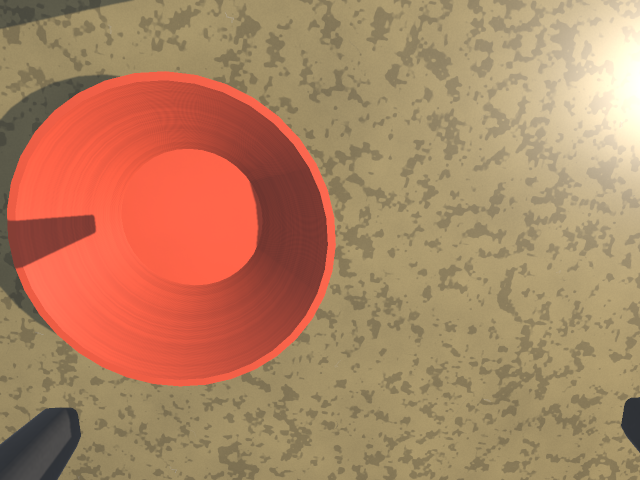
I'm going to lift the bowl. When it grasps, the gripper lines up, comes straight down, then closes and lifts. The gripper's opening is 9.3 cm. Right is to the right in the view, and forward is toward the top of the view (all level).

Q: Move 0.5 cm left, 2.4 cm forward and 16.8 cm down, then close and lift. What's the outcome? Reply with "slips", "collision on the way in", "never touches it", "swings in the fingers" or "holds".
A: swings in the fingers

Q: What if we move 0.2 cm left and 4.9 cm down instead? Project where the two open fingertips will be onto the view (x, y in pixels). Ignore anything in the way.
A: (147, 309) and (509, 304)
